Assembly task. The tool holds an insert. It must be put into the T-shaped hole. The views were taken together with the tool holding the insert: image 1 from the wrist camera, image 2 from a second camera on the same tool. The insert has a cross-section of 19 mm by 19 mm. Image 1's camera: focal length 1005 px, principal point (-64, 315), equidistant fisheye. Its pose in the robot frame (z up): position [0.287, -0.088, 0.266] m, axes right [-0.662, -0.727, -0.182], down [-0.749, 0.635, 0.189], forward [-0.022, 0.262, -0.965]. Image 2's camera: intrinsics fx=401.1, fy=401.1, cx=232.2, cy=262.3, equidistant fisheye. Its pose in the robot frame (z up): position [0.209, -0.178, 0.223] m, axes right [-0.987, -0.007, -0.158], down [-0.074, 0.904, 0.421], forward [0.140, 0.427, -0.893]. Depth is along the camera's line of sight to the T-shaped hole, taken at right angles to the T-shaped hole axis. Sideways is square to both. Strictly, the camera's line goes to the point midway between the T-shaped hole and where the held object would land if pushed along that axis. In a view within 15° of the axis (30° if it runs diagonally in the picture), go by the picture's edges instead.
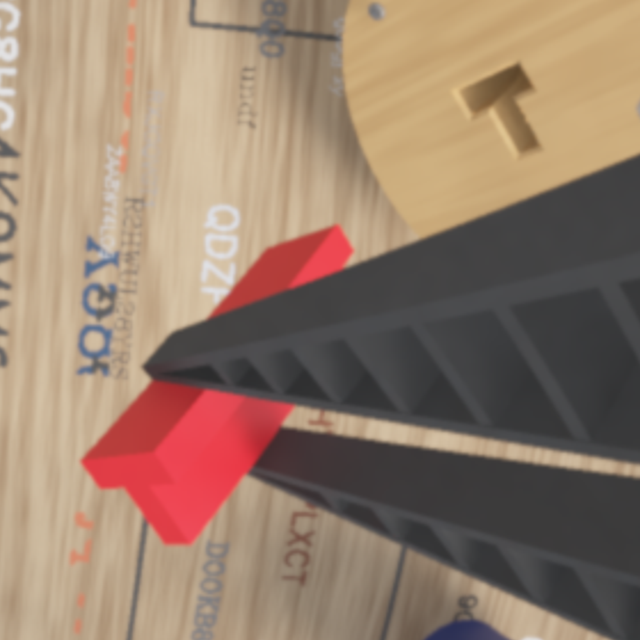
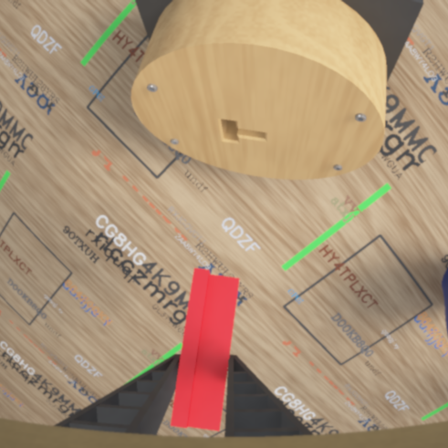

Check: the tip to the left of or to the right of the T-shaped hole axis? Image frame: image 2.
right
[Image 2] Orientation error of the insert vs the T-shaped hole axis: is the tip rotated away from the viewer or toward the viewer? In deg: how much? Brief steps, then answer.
If it were straight, the insert would be seen about 83° from end-on
It's seen about 75° from end-on
Its tail end leans 83 - 75 = 8° toward the viewer, so its tip points away from the viewer
Final answer: away, 8°
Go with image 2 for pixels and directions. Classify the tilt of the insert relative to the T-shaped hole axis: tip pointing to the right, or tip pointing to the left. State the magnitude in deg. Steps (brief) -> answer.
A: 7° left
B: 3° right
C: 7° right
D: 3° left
Tip at (217, 277)
50 mm back along its center line: (200, 394)
If it were straight, that would be at (194, 391)
The difference has a component of 6.3 px to the right
At about 2.4 px/mm, that's 6.3 / 2.4 = 2.6 mm
Its tail end leans asin(2.6 / 50) = 3° that way, so its tip points to the left
Final answer: D
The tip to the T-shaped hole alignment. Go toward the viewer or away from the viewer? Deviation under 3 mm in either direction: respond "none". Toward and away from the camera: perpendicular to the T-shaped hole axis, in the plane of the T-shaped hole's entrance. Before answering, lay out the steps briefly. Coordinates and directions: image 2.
Image 2: tip at (217, 277), T-shaped hole at (243, 133)
Image 1: tip at (325, 275), T-shaped hole at (507, 115)
Let g be the gap along the axis, d the offset away from image 2's camera, and s the offset to the right in image 2
s ≈ 1.6 mm
In image 2 it looks 61.3 mm out along the axis: 0.88 g + 0.47 d = 61.3
In image 1 it looks -3.9 mm across the axis (down is positive): -0.44 d + 0.9 s = -3.9
Solving: g = 63.2 mm, d = 12.1 mm
Final answer: toward
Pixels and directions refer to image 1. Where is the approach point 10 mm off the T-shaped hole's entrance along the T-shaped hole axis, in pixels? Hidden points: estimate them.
(489, 134)
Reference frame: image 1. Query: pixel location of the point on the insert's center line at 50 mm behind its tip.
(193, 445)
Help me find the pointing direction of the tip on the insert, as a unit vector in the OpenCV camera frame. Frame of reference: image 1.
[0.66, -0.58, 0.48]
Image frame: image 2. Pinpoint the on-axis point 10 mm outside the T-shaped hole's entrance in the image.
(238, 153)
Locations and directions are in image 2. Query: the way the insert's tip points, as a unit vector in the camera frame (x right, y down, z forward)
[0.13, -0.94, 0.31]
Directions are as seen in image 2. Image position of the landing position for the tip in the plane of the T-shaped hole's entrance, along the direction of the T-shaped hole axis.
(244, 146)
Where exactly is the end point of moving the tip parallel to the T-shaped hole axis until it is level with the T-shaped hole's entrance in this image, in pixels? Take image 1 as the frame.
(469, 131)
